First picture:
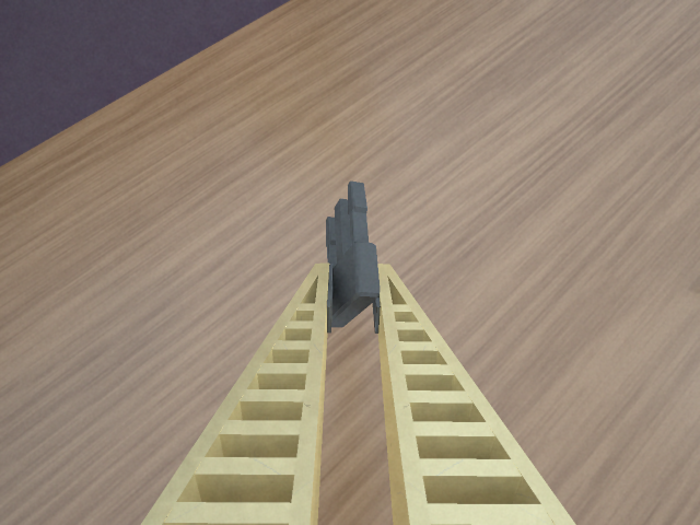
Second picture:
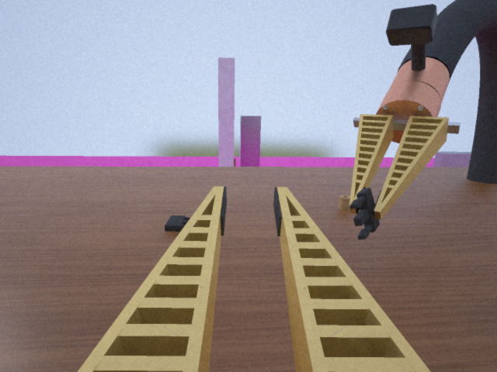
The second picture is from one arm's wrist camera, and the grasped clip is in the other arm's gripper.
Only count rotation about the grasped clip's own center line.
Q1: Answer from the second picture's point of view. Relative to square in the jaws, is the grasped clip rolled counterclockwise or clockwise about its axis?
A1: Counterclockwise
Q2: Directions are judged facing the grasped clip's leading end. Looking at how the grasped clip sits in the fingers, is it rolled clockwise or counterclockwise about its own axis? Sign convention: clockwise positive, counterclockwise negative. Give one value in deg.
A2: -20
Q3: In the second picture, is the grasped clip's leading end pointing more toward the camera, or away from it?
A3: Toward
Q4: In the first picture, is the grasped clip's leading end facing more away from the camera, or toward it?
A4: Away
